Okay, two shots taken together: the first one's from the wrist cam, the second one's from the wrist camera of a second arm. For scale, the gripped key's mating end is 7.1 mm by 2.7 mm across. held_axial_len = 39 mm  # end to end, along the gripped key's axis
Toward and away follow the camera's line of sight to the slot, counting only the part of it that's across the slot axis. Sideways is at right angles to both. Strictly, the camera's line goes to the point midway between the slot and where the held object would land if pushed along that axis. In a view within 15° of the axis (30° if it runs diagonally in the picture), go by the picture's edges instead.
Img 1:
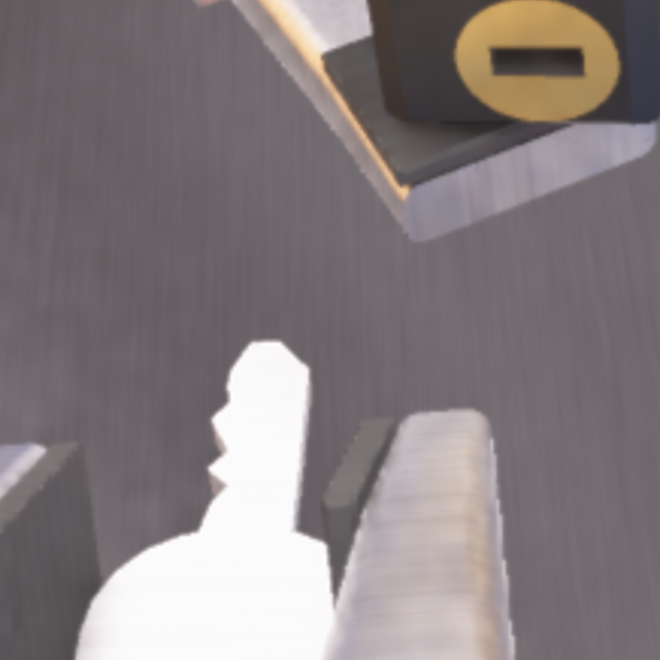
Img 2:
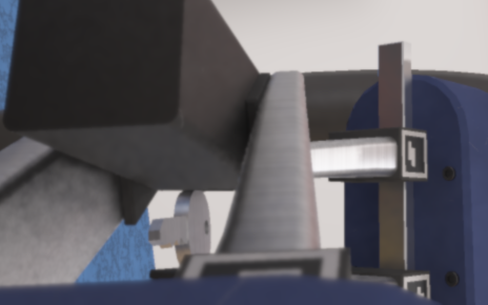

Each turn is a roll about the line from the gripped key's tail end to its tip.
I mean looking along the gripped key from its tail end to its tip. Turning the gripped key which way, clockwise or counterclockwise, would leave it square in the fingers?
Counterclockwise
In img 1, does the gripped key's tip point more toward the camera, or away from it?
Away
